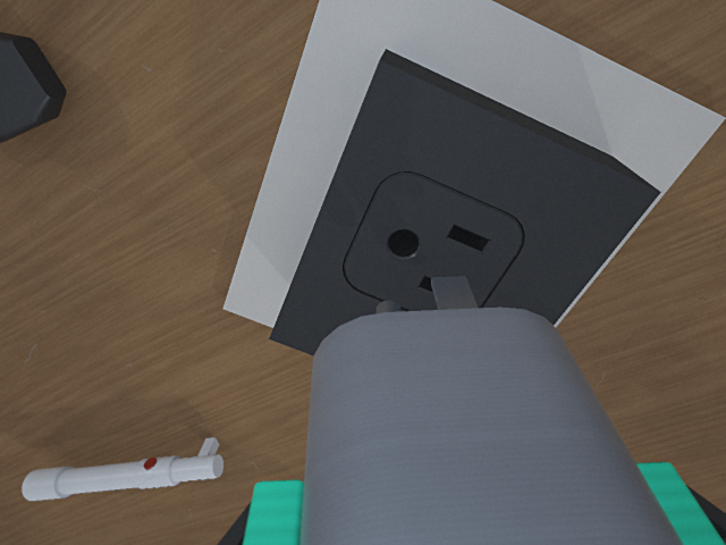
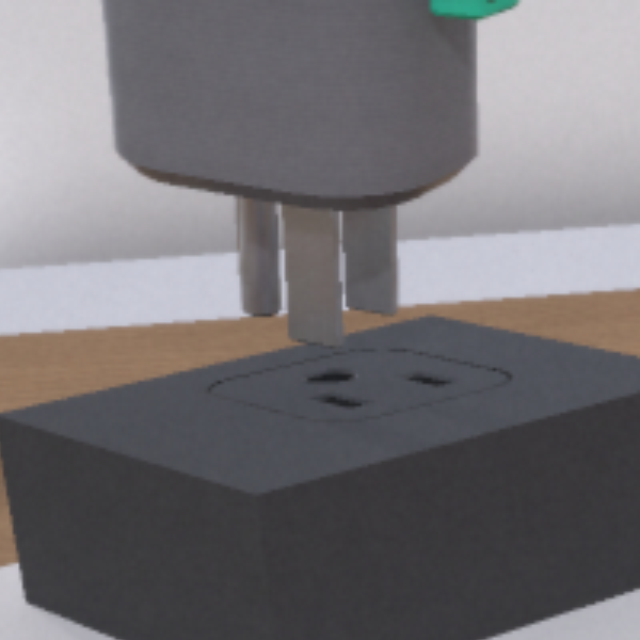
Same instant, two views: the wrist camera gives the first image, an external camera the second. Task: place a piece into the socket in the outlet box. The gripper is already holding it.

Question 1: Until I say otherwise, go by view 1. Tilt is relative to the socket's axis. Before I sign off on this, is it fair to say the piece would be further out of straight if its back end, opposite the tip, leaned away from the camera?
Yes
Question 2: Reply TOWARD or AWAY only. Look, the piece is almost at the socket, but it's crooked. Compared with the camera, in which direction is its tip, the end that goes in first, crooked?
TOWARD
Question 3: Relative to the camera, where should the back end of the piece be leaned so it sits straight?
Toward the camera
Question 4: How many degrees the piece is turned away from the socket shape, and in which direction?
24° counterclockwise
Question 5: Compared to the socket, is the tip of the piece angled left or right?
Left.
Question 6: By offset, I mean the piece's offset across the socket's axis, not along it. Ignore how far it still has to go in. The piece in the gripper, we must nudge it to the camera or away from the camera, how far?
To the camera, 6.4 mm.
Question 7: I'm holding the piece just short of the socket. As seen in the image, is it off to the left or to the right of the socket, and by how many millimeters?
To the left, 2.7 mm
